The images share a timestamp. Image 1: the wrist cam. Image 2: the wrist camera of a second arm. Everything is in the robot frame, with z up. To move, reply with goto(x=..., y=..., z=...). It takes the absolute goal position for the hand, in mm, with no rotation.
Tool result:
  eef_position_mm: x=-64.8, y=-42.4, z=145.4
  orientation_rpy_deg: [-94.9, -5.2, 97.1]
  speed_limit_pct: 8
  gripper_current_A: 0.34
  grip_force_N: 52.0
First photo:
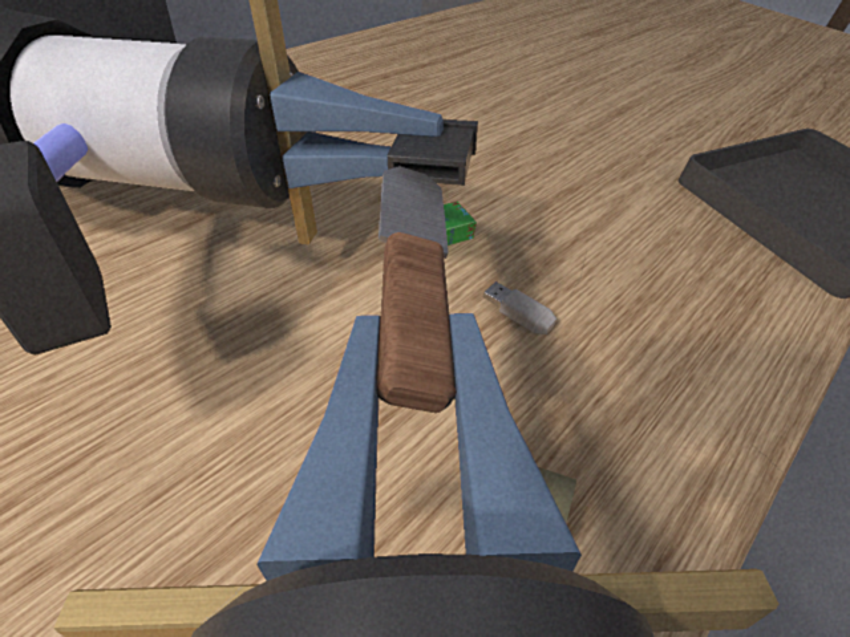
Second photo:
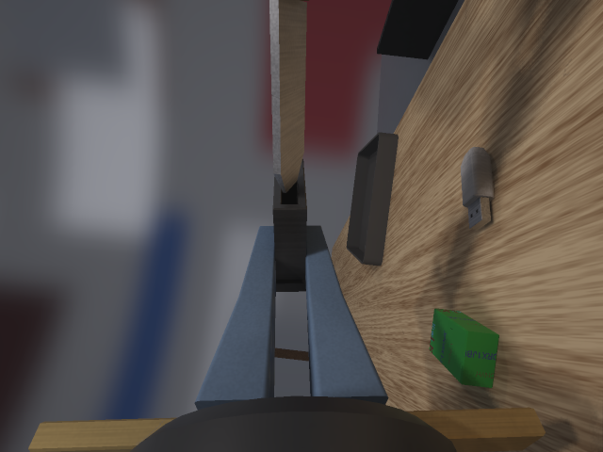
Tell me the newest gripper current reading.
0.34 A
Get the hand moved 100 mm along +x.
goto(x=35.2, y=-42.4, z=145.4)
